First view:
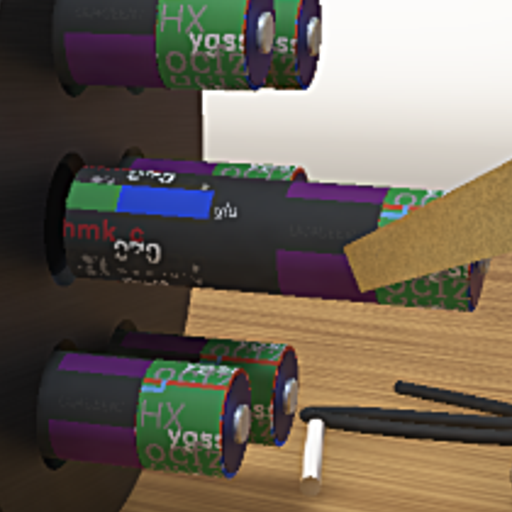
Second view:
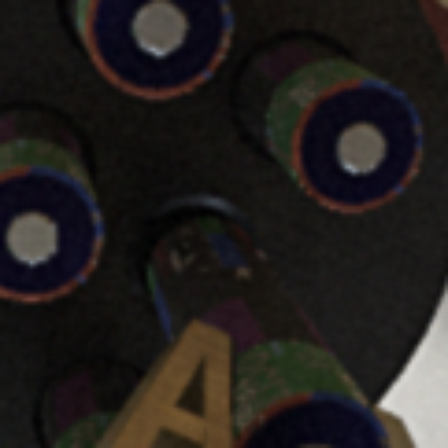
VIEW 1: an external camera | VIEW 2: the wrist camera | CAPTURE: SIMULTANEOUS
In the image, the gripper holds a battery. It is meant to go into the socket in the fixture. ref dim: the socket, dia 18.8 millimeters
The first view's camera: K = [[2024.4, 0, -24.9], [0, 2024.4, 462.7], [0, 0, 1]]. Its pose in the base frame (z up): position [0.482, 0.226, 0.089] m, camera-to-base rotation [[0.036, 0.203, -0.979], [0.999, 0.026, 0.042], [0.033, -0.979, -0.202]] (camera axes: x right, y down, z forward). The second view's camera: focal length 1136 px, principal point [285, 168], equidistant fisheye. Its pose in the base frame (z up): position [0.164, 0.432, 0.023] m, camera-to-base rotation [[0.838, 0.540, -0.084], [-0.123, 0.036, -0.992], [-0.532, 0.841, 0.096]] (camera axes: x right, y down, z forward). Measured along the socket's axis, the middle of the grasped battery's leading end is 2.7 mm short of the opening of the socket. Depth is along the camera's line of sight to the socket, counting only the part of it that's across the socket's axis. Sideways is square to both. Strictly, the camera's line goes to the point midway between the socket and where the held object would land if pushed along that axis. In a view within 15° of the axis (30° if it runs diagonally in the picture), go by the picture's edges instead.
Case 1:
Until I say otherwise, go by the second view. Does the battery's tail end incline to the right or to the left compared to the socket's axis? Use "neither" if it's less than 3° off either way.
neither
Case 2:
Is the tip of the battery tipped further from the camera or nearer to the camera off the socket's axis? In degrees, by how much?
1° further
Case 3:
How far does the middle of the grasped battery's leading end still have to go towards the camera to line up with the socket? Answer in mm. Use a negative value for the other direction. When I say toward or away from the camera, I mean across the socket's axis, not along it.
+1.1
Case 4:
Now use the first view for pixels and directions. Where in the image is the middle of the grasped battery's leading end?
[81, 221]
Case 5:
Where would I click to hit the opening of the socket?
[68, 219]
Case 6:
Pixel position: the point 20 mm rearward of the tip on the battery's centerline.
[197, 231]
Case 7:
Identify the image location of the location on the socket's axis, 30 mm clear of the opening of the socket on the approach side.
[243, 231]
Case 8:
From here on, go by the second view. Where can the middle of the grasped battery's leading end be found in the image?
[204, 271]
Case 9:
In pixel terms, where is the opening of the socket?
[194, 262]
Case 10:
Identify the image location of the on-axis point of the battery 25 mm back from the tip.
[236, 330]
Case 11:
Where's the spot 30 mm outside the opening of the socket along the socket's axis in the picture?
[233, 336]
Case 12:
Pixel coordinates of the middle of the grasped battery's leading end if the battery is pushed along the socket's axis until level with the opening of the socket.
[201, 265]
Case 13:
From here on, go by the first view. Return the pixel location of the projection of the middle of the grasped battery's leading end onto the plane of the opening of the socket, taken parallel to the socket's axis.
[65, 220]
